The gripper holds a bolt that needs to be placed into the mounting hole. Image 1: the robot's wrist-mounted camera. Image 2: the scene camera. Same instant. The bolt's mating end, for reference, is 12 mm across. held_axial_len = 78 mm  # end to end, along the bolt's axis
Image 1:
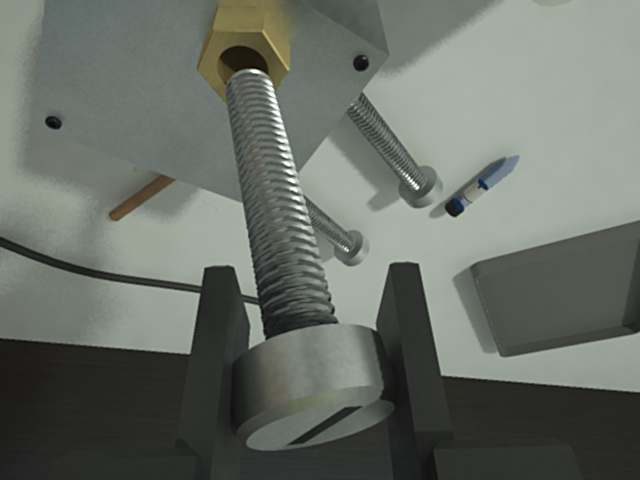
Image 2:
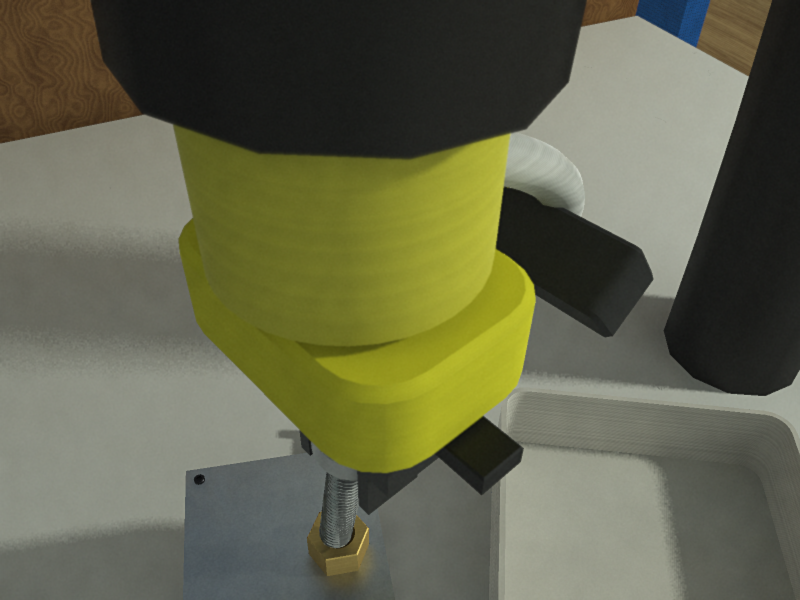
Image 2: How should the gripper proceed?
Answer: Swing the bolt's back end 6 degrees to the left and 10 degrees further from the camera, pivoting on its leading end. Shift the bolt 0.8 mm to the right and 2.7 mm further from the camera. Then slide it straight in.
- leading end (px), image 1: [249, 89]
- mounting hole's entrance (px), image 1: [242, 70]
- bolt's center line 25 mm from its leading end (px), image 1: [264, 160]
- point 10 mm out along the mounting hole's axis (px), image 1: [239, 94]
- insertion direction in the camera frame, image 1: [-0.03, -0.80, 0.61]
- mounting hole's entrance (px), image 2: [337, 532]
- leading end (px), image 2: [335, 532]
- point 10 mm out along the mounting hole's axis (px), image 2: [336, 517]
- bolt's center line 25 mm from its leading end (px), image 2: [340, 504]
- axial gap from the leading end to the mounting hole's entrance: 4.9 mm
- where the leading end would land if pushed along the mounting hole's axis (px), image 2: [336, 539]
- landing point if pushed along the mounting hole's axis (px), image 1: [251, 78]
